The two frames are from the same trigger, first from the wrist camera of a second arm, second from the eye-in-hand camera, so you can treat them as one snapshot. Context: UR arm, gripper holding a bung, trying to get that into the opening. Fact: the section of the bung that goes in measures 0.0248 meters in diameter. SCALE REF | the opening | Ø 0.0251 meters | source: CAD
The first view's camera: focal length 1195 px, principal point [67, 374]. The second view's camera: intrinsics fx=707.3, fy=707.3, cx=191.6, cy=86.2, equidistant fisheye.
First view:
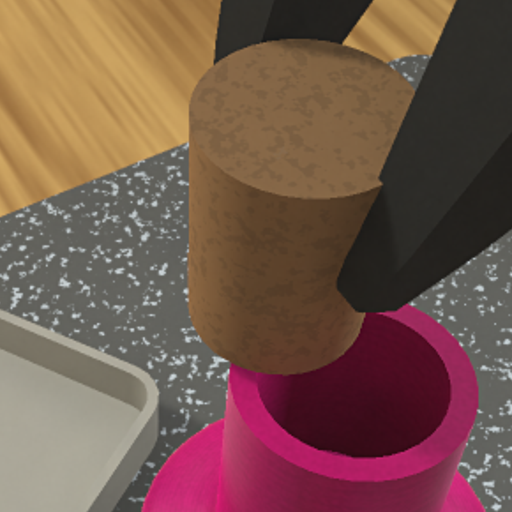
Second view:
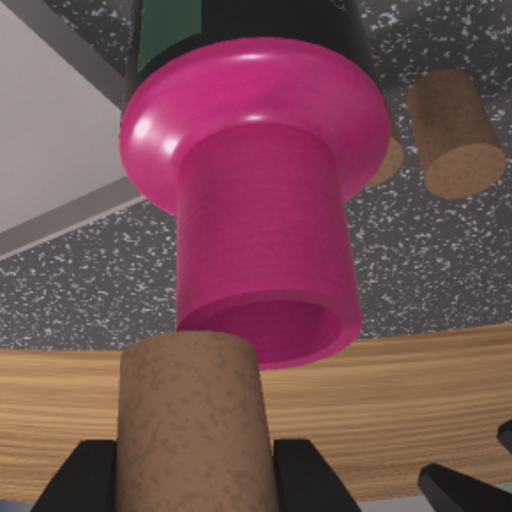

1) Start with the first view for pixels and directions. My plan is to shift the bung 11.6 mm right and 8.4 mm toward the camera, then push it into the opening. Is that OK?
No. Tilt the bung's tail end 3° away from the camera, pivoting on its leading end. Then make that move, and push it straight in.
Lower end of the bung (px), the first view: [275, 304]
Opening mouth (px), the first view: [352, 379]
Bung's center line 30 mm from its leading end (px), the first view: [302, 138]
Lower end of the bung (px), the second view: [188, 359]
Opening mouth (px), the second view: [269, 334]
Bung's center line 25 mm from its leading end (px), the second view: [196, 499]
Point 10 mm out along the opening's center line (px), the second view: [273, 388]
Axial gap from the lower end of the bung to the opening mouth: 2.8 mm
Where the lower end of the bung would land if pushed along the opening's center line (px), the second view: [188, 345]
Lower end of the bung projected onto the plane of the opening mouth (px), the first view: [273, 318]

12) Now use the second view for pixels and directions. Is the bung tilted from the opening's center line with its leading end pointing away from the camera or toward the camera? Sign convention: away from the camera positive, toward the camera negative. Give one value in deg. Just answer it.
-1
